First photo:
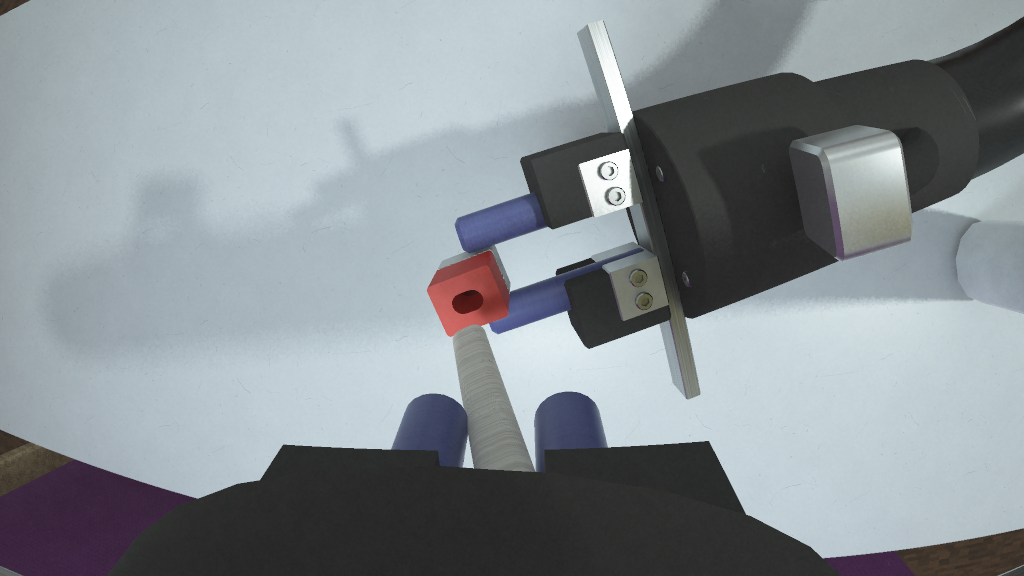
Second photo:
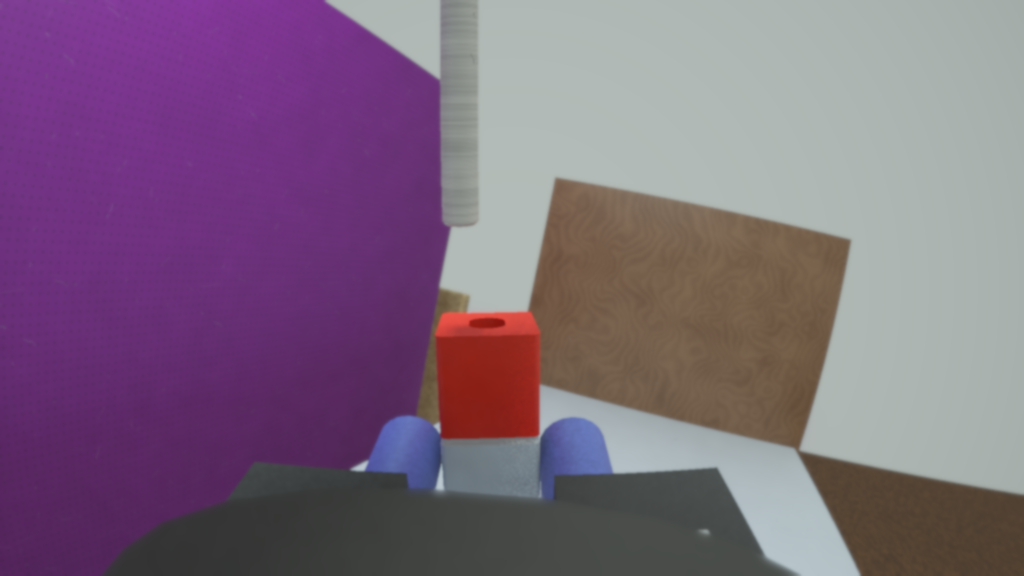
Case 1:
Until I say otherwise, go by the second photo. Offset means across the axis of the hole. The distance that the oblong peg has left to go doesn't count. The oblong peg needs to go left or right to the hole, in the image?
Right
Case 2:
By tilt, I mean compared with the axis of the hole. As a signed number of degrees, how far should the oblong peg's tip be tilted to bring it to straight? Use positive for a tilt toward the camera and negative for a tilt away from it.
+11°
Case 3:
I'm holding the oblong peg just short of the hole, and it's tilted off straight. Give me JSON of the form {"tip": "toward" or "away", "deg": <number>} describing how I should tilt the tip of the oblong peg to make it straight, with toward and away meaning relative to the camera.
{"tip": "toward", "deg": 11}
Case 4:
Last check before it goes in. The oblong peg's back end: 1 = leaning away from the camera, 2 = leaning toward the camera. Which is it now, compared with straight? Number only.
2
